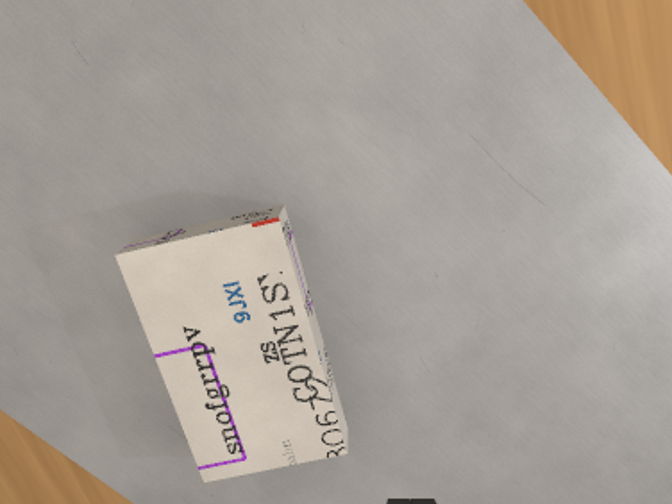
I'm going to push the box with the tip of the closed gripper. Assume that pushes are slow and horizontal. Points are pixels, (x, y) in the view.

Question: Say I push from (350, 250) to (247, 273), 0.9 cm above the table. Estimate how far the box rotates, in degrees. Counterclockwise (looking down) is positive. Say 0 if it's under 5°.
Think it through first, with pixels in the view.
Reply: In the view, it goes mostly left.
The center of mass is at (242, 349).
The push's line passes above the center of mass.
Pushing left, above the center of mass, turns it counterclockwise.
Answer: 20
